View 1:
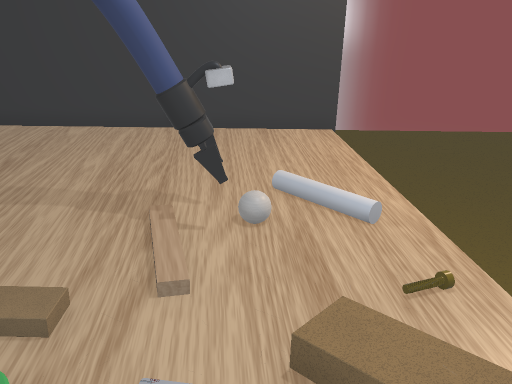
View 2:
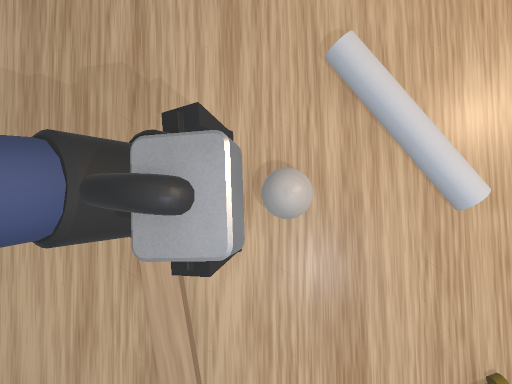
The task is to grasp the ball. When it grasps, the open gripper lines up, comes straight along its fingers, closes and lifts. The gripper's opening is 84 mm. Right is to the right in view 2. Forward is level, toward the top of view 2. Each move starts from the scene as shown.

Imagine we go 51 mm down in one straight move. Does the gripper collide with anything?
No.

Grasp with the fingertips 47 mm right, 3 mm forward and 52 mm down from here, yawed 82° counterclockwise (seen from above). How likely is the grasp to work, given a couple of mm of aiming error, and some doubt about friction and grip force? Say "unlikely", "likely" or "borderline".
likely

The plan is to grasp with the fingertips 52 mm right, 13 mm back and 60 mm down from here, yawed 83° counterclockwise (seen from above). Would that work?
Yes.
